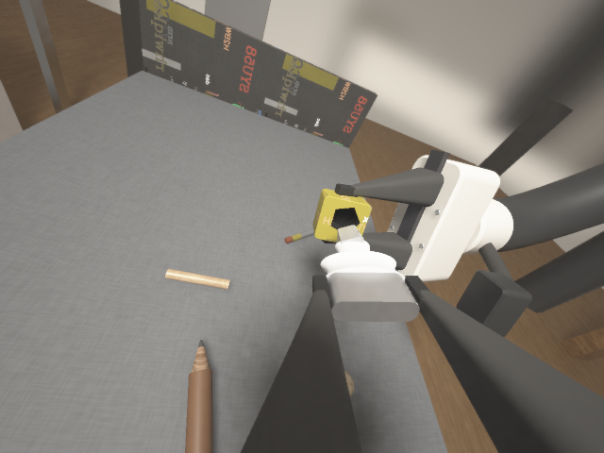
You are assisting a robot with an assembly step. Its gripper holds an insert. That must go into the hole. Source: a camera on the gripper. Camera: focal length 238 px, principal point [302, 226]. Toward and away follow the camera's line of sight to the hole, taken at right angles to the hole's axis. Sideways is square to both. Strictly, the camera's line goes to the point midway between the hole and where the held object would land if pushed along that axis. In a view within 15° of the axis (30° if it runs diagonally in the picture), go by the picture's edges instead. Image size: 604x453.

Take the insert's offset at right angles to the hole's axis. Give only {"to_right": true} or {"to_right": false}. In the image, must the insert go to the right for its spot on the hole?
{"to_right": true}
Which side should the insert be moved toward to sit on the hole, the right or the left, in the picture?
right
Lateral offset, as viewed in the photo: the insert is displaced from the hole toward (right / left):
Left
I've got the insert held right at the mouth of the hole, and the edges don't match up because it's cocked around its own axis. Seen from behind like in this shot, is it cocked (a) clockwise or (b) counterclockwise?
b
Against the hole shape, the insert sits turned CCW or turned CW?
CCW
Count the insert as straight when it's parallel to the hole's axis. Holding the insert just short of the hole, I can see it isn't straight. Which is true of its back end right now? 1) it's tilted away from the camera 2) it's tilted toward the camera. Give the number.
1
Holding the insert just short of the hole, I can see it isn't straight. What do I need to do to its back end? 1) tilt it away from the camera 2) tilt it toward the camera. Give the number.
2
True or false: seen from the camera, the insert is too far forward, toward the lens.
False
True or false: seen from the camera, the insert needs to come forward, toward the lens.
True
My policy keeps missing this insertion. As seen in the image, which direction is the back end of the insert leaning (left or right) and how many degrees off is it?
Left, 3 degrees
